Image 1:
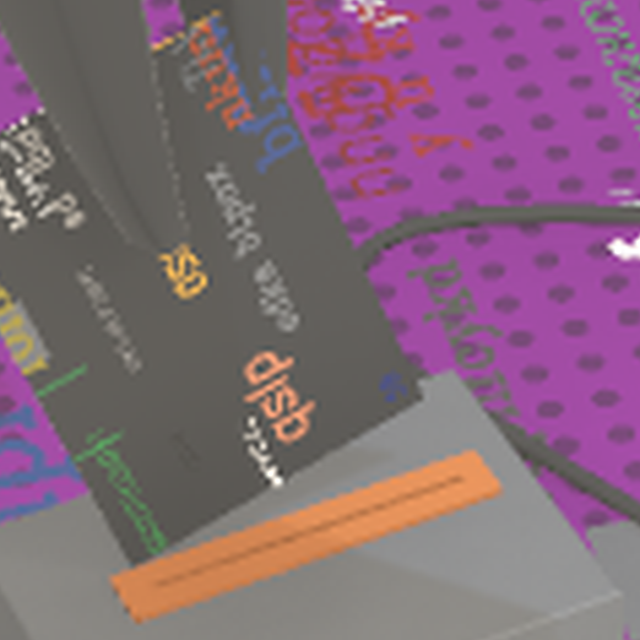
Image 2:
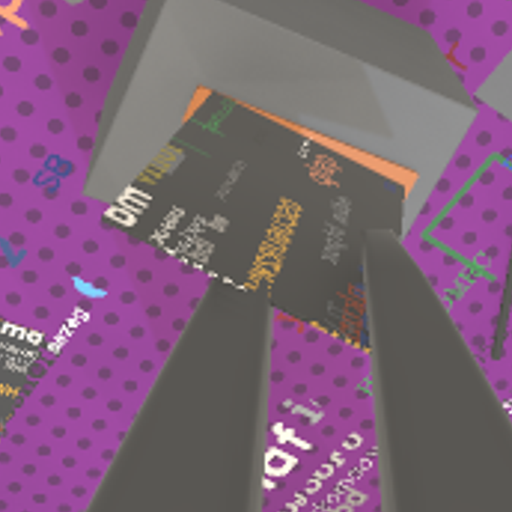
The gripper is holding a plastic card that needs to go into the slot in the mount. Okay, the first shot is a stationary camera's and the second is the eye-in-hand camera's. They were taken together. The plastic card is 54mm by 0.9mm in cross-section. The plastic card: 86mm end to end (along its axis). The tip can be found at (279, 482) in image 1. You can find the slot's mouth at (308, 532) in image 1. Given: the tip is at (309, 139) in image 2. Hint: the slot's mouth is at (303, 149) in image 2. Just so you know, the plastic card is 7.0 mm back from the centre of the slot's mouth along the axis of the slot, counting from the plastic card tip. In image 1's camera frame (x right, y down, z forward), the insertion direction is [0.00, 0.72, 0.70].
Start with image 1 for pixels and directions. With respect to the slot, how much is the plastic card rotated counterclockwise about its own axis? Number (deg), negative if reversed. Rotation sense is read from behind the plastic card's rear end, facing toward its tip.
0

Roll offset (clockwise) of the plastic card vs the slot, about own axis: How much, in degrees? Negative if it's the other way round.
0
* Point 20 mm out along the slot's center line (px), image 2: (310, 185)

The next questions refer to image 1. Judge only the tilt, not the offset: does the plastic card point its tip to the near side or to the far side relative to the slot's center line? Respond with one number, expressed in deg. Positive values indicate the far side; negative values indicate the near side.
3

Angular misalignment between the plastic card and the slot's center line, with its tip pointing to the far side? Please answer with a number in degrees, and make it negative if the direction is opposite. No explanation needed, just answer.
3
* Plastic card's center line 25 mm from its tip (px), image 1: (224, 376)
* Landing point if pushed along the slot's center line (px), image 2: (306, 128)

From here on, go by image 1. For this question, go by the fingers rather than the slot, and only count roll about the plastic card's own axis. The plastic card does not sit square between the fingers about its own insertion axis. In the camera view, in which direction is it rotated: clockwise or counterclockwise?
Clockwise

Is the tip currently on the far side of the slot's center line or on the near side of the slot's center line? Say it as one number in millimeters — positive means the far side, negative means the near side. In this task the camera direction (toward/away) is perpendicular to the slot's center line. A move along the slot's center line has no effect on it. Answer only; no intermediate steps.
4.8
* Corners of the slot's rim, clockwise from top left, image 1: (153, 583), (455, 477), (458, 482), (157, 588)
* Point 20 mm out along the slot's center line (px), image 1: (297, 437)
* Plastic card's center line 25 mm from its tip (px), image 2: (295, 172)
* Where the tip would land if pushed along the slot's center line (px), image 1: (282, 514)

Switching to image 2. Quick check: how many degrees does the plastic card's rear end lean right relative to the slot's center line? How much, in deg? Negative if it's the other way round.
-11

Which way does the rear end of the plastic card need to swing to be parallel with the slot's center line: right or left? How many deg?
Right, 11 degrees
